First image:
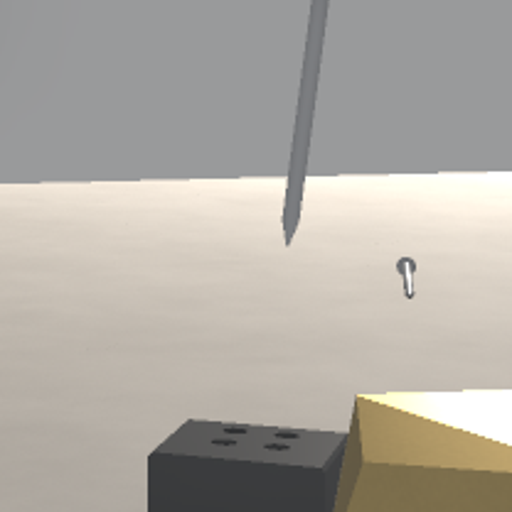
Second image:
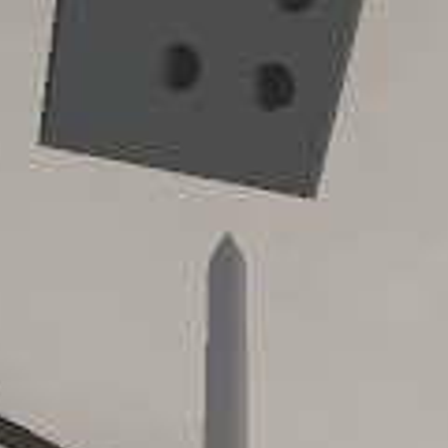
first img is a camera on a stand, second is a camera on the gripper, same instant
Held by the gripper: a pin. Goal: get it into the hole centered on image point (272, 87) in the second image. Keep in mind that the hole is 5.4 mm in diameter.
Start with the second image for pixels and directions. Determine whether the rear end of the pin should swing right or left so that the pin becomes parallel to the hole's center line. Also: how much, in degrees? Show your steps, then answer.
Tip at (227, 234)
20 mm back along its center line: (226, 359)
If it were straight, that would be at (228, 330)
The difference has a component of 3.3 px left
At about 11.7 px/mm, that's 3.3 / 11.7 = 0.3 mm
Its rear end leans asin(0.3 / 20) = 1° that way, so its tip points right
Answer: Right, 1 deg

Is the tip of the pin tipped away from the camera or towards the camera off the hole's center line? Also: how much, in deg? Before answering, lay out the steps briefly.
Tip at (227, 234)
20 mm back along its center line: (226, 359)
If it were straight, that would be at (228, 330)
The difference has a component of 29.8 px away from the camera
At about 10.76 px/mm, that's 29.8 / 10.76 = 2.8 mm
Its rear end leans asin(2.8 / 20) = 8° that way, so its tip points towards the camera
Answer: Towards, 8 deg

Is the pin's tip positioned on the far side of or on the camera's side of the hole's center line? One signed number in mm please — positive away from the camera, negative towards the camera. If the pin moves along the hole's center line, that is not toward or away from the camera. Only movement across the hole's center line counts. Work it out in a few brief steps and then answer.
The second image: tip at (227, 234), hole at (272, 87)
The first image: tip at (287, 246), hole at (286, 435)
Let g be the gap along the axis, d the offset away from the second image's camera, and s the offset to the right in the second image
s ≈ -5.2 mm
In the second image it looks 12.5 mm out along the axis: 0.31 g + 0.95 d + 0.04 s = 12.5
In the first image it looks 38.3 mm out along the axis: 0.98 g + 0.01 d + 0.22 s = 38.3
Solving: g = 40.2 mm, d = 0.2 mm
Answer: 0.2
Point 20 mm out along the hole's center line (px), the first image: (286, 340)
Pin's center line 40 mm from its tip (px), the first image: (312, 56)
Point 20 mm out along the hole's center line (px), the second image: (276, 151)
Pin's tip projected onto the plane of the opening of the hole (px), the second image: (227, 90)
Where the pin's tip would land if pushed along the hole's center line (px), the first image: (289, 441)
